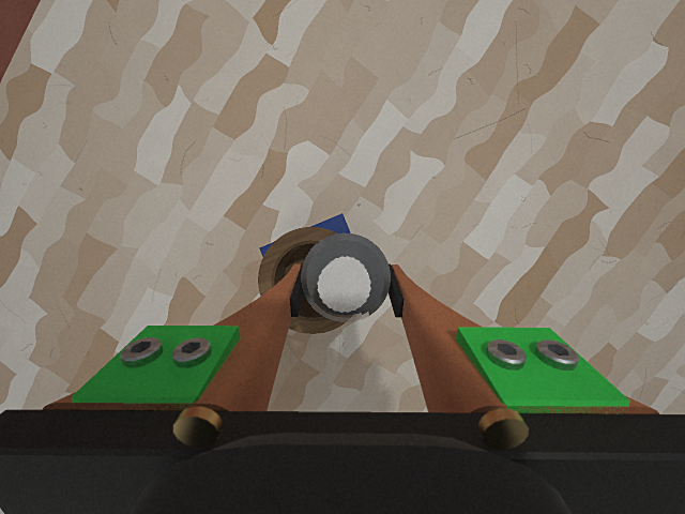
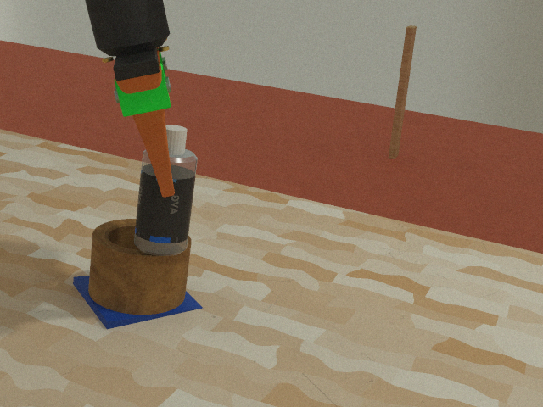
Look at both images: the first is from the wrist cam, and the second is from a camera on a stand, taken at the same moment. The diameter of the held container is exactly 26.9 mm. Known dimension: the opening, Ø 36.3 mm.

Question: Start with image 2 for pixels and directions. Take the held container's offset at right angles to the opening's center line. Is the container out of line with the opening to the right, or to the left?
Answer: right
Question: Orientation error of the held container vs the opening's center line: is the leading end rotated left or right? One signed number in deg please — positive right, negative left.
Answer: -0.4
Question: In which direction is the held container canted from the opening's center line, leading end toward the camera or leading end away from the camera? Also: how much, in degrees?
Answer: 1.7° toward
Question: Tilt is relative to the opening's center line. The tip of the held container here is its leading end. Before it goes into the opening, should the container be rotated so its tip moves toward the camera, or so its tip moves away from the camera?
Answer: It should be rotated so its tip moves away from the camera.
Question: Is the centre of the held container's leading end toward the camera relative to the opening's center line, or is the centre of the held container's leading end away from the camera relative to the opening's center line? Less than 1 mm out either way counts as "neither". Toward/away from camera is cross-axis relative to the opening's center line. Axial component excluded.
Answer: toward
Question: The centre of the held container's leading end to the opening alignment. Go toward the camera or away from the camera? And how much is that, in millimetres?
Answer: 16.8 mm away
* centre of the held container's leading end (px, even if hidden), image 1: [348, 263]
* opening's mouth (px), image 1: [311, 281]
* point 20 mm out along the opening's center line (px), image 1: [306, 289]
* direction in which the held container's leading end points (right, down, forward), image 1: [0.04, -0.07, 1.00]
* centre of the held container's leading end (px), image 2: [160, 247]
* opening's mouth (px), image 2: [142, 236]
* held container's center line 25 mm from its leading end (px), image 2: [165, 201]
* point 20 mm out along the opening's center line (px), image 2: [146, 200]
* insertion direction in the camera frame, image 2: [-0.14, 0.94, 0.31]
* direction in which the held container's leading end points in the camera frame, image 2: [-0.15, 0.95, 0.28]
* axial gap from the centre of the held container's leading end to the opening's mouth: 1.2 mm
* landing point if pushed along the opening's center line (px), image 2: [159, 249]
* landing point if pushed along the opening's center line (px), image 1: [348, 263]
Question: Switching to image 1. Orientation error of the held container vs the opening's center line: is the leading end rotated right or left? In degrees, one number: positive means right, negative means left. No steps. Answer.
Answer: 1.7
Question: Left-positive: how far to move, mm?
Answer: 17.3 mm
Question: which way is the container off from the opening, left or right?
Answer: right
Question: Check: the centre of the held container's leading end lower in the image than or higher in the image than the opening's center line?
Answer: higher
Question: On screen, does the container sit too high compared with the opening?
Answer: Yes
